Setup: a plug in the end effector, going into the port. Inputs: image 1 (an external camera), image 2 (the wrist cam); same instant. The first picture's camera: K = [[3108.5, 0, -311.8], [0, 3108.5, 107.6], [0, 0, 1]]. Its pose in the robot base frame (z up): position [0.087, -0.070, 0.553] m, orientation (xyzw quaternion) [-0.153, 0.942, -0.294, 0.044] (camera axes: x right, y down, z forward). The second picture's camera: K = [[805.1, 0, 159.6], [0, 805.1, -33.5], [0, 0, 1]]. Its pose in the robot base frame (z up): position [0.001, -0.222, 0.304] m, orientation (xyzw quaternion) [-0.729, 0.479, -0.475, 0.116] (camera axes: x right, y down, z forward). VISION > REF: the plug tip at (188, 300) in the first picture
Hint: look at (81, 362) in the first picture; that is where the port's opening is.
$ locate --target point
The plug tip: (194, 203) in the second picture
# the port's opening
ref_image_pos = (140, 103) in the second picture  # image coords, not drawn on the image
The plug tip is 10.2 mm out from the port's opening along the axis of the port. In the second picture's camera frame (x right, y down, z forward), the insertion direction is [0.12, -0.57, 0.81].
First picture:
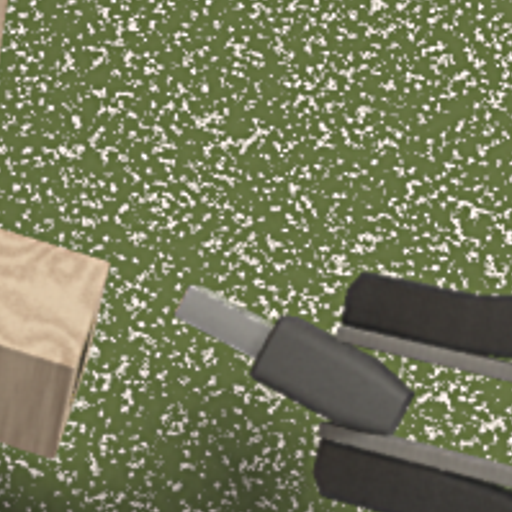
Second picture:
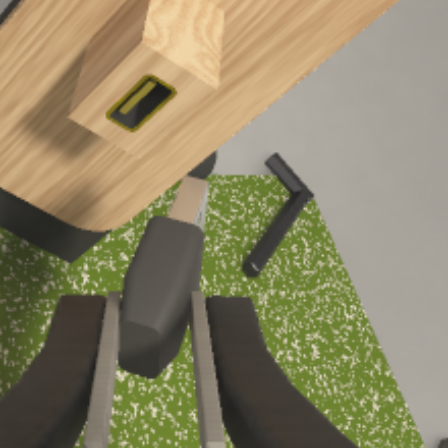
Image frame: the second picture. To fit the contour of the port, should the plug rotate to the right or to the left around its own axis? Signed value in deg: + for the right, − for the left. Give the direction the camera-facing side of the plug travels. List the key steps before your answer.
Across its tip, its midline runs from (181, 200) to (206, 207)
Matched to the port, that would run from (184, 195) to (204, 212)
So it's rolled about 35° to the left
So: 35
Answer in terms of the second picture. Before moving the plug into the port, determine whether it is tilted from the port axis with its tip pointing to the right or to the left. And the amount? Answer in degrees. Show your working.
Tip at (194, 203)
30 mm back along its center line: (139, 348)
If it were straight, that would be at (177, 374)
The difference has a component of 41.4 px to the left
At about 7.07 px/mm, that's 41.4 / 7.07 = 5.9 mm
Its back end leans asin(5.9 / 30) = 11° that way, so its tip points to the right
So: 11° right
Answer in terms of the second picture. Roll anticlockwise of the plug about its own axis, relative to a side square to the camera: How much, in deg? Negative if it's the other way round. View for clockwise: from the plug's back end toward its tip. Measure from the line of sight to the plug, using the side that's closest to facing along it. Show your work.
Across its tip, its midline runs from (181, 200) to (206, 207)
Square to the camera, that would run from (182, 198) to (206, 209)
So it's rolled about 11° anticlockwise
So: 11
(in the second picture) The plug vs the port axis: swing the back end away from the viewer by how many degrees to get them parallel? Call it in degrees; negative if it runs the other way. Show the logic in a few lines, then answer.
If it were straight, the plug would be seen about 52° from end-on
It's seen about 45° from end-on
Its back end leans 52 - 45 = 7° toward the viewer, so its tip points away from the viewer
So: 7
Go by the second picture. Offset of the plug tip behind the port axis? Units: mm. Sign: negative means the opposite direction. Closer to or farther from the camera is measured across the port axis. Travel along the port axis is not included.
11.7
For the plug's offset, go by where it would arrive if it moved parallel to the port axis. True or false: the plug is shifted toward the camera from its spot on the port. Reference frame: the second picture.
False
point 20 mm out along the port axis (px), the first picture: (236, 411)
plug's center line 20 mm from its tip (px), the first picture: (327, 375)
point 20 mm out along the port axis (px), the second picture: (123, 195)
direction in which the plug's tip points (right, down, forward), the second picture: [0.29, -0.43, 0.85]
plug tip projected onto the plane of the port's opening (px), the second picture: (198, 158)
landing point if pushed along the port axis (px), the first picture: (112, 277)
